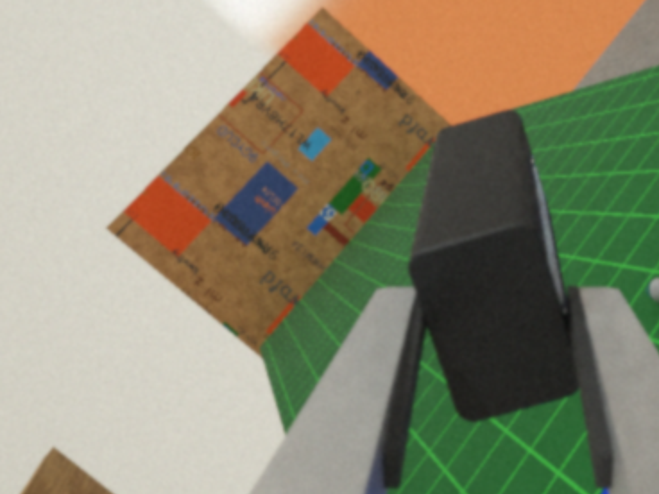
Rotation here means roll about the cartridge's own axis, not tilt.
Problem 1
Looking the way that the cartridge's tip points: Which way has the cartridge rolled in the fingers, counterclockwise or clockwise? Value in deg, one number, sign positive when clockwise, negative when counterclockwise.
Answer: -17

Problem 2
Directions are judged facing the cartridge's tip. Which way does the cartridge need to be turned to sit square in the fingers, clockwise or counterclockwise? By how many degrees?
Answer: Counterclockwise, 17°

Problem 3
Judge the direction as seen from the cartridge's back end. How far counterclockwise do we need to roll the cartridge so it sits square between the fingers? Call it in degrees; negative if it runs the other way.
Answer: -17
